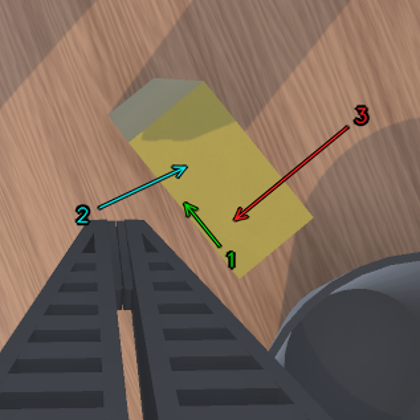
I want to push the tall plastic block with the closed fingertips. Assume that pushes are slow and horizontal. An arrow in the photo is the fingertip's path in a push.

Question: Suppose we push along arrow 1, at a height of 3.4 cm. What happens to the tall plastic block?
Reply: It slides, and turns clockwise by about 10° (seen from above).
